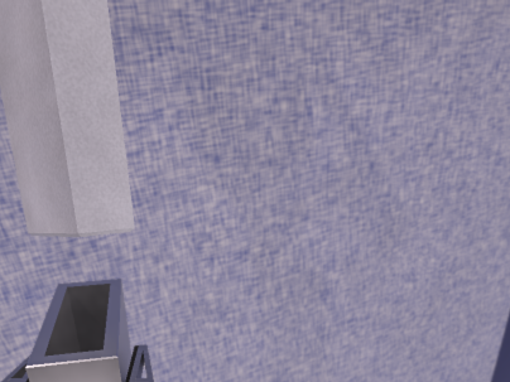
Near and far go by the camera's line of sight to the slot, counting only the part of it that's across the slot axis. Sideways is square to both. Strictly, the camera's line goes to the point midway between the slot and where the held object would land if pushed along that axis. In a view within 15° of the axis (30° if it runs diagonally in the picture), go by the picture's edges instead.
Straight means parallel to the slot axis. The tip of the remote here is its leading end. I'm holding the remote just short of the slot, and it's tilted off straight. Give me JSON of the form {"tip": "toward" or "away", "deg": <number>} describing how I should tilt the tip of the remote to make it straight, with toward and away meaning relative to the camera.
{"tip": "away", "deg": 15}

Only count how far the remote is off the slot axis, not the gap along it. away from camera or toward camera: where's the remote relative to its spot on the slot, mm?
toward camera, 1.4 mm

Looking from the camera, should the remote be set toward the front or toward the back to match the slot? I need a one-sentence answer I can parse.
It should be set toward the back.

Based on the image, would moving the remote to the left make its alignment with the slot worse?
No
